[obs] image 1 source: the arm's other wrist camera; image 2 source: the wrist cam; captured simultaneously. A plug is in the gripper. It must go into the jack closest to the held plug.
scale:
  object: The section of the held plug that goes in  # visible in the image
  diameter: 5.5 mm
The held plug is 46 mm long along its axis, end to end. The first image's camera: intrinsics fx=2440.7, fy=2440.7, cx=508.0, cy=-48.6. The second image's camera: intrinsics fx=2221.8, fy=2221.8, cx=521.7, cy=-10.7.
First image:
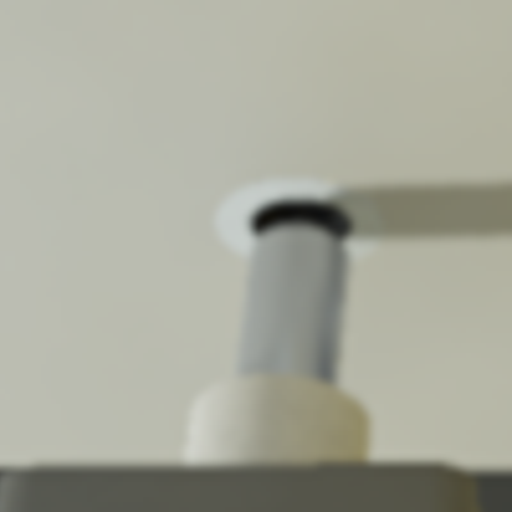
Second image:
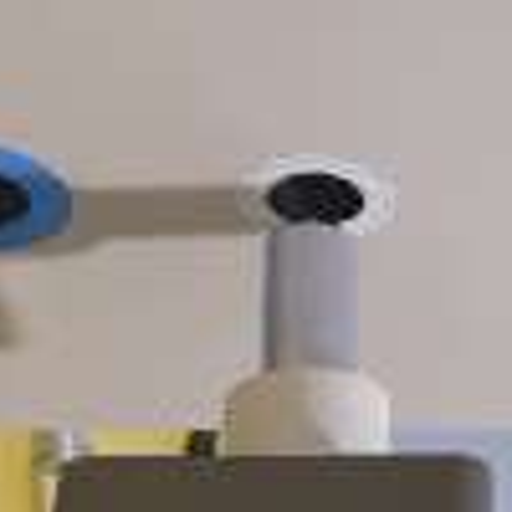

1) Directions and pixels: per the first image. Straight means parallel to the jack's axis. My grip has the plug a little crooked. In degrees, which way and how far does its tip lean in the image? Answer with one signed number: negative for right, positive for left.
-2°
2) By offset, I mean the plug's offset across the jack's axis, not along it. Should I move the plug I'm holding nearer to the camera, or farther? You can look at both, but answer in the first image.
I should move it farther.
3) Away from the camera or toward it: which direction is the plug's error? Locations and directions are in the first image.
Toward the camera.
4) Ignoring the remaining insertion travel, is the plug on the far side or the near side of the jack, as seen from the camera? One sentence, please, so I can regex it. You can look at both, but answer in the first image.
It is on the near side.
